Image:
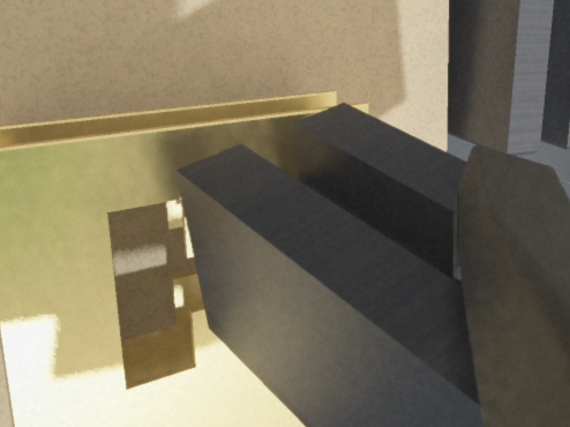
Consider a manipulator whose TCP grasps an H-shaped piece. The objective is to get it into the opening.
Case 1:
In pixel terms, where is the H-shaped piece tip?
(274, 209)
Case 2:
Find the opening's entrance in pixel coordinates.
(216, 278)
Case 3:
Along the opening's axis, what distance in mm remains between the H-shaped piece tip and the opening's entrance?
7 mm
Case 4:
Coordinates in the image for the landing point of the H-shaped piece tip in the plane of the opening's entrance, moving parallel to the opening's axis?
(263, 198)
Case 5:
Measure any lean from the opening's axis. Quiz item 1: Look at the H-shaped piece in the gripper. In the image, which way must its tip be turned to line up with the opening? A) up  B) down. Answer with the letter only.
B
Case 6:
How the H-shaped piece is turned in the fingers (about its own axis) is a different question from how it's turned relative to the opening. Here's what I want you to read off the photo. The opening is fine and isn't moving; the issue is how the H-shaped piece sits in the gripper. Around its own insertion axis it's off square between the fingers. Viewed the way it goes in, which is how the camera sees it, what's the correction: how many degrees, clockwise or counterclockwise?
17 degrees clockwise
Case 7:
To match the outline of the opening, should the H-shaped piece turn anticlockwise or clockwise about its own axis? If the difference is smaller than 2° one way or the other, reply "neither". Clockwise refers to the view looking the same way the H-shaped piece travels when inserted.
clockwise
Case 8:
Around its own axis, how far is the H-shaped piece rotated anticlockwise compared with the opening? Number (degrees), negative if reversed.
10
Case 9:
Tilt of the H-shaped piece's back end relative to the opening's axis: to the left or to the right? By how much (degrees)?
right, 13°
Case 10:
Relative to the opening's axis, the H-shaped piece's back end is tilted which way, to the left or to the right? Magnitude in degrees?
right, 13°
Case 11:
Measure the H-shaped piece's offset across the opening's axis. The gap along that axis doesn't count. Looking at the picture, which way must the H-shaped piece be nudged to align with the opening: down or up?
Down
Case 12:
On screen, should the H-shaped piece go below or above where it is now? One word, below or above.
below
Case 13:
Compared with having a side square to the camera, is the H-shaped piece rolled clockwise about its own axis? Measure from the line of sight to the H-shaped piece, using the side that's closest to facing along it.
yes
